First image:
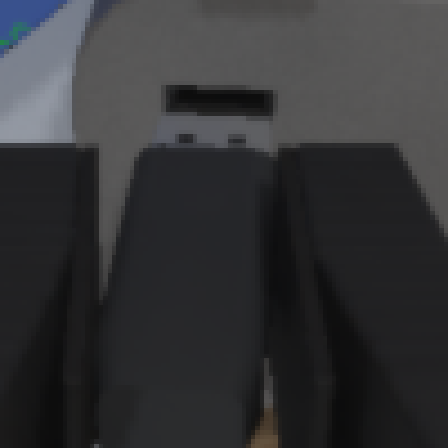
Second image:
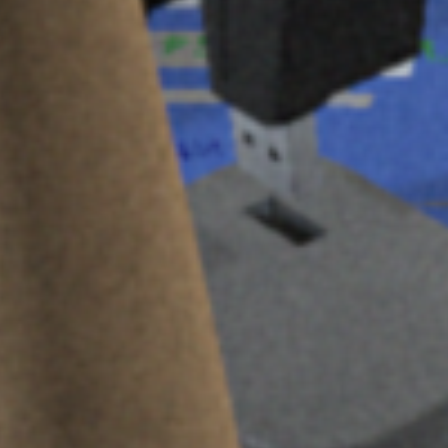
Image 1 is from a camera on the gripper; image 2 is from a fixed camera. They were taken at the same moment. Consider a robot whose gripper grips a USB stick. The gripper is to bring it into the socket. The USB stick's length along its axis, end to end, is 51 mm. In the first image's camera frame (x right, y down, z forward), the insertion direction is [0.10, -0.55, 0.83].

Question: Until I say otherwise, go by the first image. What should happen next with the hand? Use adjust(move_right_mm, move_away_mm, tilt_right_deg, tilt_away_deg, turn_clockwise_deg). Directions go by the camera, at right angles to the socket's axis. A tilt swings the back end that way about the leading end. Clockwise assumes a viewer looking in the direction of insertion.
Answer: adjust(0.0, 0.0, 0, 0, 0)
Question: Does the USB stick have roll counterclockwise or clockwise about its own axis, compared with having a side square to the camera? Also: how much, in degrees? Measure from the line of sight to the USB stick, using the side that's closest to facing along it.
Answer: counterclockwise, 6 degrees
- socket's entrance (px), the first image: (218, 106)
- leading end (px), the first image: (214, 134)
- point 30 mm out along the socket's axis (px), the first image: (197, 248)
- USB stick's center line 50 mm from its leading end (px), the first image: (172, 419)
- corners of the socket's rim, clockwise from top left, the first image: (163, 84), (275, 89), (273, 128), (163, 123)
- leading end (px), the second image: (280, 178)
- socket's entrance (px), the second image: (285, 221)
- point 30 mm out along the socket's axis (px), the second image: (261, 17)
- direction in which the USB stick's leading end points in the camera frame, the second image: [0.03, 0.87, 0.50]
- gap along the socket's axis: 7 mm
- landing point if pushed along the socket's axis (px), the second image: (285, 221)
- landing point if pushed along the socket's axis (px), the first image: (219, 107)
